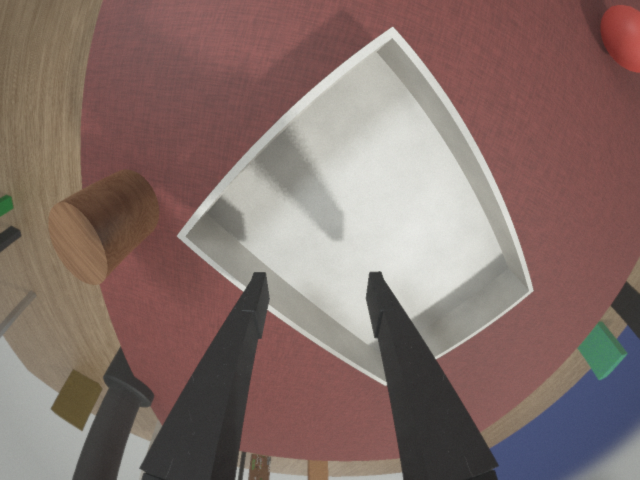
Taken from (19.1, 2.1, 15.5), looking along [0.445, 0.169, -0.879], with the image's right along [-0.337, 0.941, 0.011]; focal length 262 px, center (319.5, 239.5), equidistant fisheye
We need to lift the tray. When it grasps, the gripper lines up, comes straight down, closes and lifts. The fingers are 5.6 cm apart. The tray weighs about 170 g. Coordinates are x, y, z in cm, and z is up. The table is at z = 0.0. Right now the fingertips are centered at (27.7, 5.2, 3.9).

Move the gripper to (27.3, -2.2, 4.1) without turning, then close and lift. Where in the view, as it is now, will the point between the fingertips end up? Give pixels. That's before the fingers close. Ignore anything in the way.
(189, 242)

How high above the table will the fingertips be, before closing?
4.1 cm

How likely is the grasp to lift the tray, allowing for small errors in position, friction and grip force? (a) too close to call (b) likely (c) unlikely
c

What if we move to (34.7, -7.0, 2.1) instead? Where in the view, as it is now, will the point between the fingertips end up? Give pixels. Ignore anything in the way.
(142, 290)

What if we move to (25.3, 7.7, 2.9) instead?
(373, 254)

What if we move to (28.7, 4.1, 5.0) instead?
(292, 306)

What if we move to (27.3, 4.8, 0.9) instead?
(313, 250)

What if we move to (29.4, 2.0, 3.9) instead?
(255, 292)
